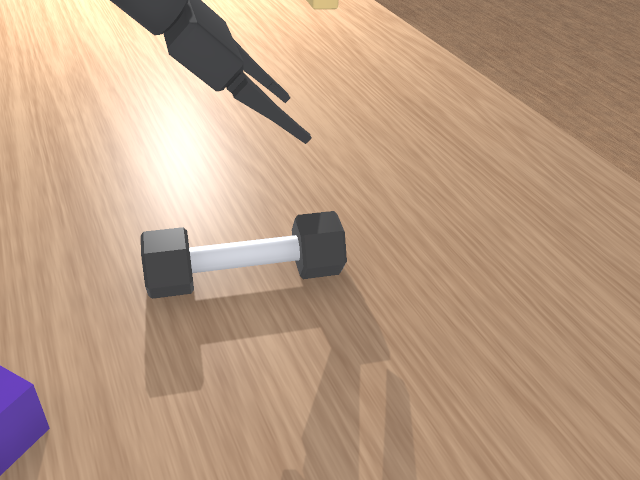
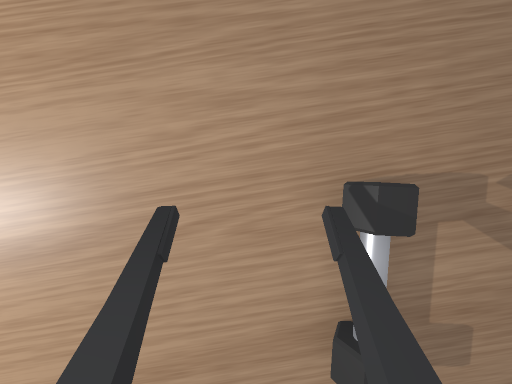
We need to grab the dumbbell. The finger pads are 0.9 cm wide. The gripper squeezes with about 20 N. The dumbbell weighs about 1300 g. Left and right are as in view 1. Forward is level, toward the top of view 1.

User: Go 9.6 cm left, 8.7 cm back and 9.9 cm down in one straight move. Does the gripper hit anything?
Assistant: Yes.
